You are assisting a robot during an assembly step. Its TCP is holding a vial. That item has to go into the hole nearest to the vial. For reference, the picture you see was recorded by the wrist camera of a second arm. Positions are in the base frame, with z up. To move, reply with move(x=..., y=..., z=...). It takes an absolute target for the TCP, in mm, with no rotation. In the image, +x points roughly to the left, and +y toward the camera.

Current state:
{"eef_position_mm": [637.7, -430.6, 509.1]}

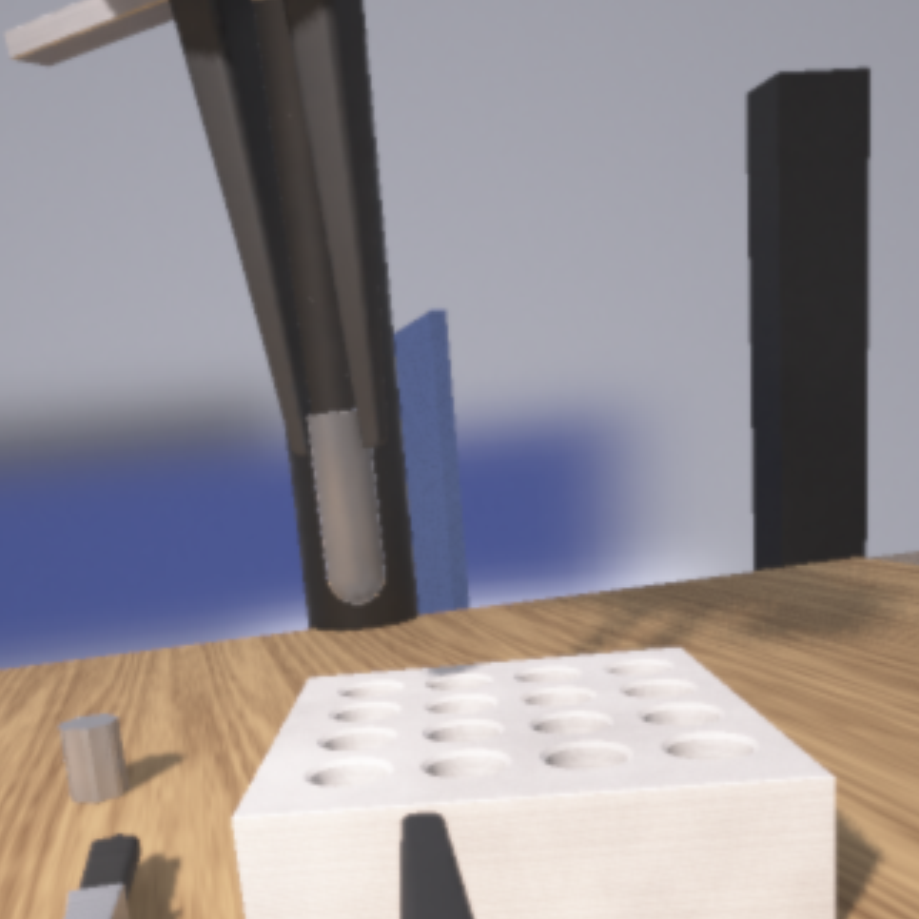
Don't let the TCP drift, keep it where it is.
move(x=637.7, y=-430.6, z=509.1)
